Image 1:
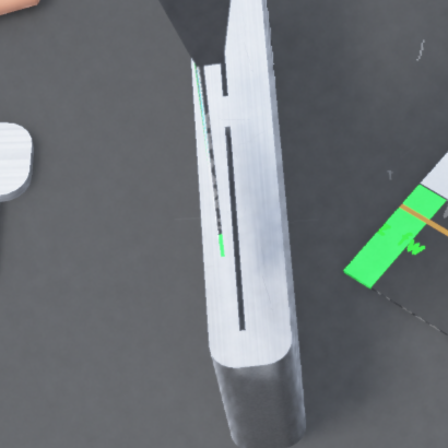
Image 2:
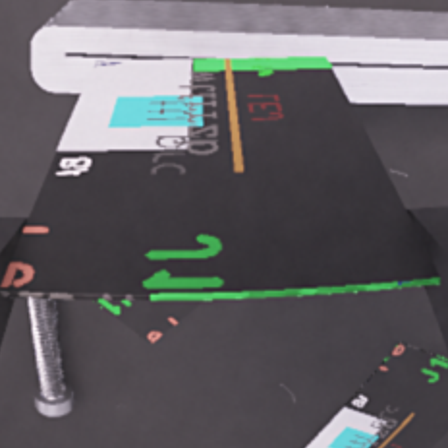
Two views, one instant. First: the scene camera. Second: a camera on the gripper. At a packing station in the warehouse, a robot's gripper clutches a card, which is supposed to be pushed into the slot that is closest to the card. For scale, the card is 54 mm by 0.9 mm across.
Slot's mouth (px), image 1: (234, 225)
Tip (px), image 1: (208, 155)
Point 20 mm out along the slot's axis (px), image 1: (224, 172)
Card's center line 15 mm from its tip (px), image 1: (203, 111)
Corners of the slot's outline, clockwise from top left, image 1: (224, 130), (230, 129), (245, 326), (239, 327)
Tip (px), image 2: (211, 60)
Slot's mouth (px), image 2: (170, 58)
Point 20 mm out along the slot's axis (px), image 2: (165, 82)
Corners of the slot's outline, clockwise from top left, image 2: (68, 52), (274, 59), (273, 64), (68, 57)
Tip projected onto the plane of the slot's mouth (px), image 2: (211, 46)
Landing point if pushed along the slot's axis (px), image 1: (215, 189)
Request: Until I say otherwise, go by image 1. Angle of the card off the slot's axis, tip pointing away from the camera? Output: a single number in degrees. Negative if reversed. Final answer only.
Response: -0.4
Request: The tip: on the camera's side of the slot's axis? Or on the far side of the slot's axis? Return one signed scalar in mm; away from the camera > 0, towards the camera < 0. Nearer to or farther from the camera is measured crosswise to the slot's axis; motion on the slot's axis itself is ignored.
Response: 10
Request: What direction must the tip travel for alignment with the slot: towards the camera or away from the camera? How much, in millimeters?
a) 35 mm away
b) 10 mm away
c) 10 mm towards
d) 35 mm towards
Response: c
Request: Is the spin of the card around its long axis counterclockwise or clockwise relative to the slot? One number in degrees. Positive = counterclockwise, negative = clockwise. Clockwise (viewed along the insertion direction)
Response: 3.3
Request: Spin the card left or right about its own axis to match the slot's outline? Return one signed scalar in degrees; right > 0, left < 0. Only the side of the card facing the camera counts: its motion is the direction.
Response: -3.3
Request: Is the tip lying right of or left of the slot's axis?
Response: Left
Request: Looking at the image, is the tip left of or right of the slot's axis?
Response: Left
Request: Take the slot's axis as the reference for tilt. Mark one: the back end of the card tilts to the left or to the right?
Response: right
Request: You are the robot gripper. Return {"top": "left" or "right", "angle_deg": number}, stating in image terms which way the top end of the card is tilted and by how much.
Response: {"top": "right", "angle_deg": 3.3}
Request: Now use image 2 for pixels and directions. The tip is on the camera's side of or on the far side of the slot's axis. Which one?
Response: Camera's side
